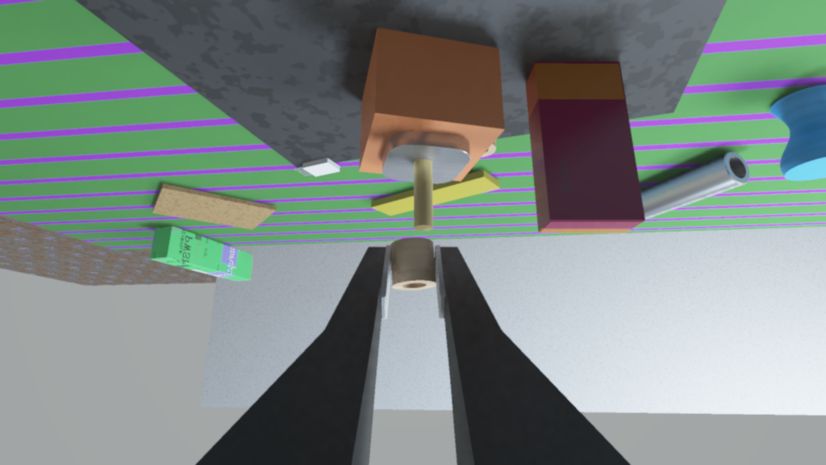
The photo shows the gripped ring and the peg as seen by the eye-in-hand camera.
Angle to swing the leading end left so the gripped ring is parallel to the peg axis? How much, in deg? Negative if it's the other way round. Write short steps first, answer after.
Leading end at (411, 243)
10 mm back along its center line: (413, 268)
If it were straight, that would be at (411, 269)
The difference has a component of 1.6 px right
At about 2.6 px/mm, that's 1.6 / 2.6 = 0.6 mm
Its tail end leans asin(0.6 / 10) = 3° that way, so its leading end points left
=> -3

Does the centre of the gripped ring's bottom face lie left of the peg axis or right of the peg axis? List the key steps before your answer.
Leading end at (411, 243), peg at (423, 227)
Gap along the axis ≈ 6.4 mm
Pushed straight on, it lands at (411, 228)
Its miss has a component of 11.7 px left
Scale that way ≈ 2.53 px/mm
Offset = 11.7 / 2.53 = 4.6 mm
=> Left

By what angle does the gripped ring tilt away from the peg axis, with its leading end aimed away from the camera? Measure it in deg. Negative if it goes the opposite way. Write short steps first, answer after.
Leading end at (411, 243)
10 mm back along its center line: (413, 268)
If it were straight, that would be at (411, 269)
The difference has a component of 0.2 px closer to the camera
At about 0.54 px/mm, that's 0.2 / 0.54 = 0.4 mm
Its tail end leans asin(0.4 / 10) = 2° that way, so its leading end points farther from the camera
=> 2

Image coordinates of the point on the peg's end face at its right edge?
(433, 227)

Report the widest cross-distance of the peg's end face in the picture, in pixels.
19 px

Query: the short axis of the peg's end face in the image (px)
6 px

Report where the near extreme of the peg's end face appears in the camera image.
(423, 225)

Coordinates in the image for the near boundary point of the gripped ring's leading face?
(411, 237)

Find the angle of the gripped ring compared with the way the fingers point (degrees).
45°

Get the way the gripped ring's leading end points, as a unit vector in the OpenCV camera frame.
[-0.06, -0.94, 0.33]

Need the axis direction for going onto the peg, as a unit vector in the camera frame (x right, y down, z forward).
[0.00, -0.96, 0.29]

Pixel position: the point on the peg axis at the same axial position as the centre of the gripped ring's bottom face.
(423, 243)

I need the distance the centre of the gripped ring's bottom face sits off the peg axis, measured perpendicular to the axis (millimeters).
4.6 mm
